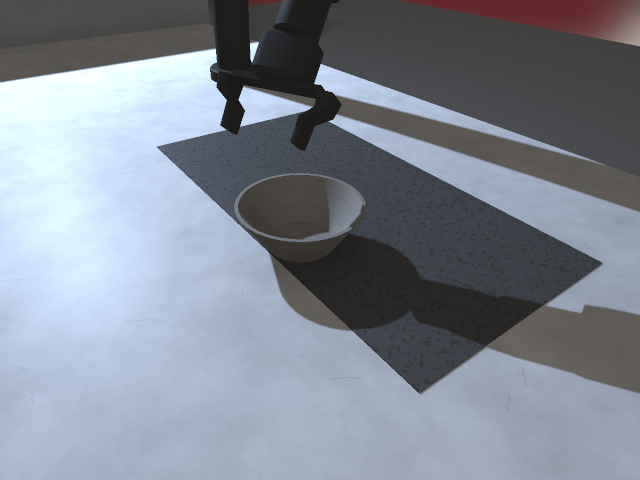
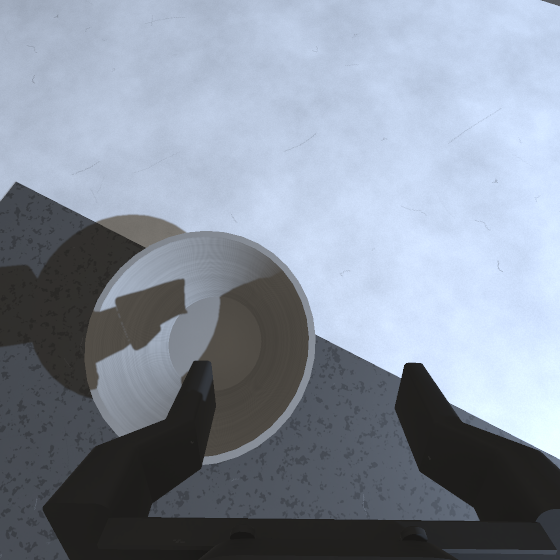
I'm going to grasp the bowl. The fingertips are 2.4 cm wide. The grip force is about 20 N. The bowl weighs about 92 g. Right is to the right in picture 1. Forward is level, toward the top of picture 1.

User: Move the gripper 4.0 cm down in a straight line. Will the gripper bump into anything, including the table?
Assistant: No
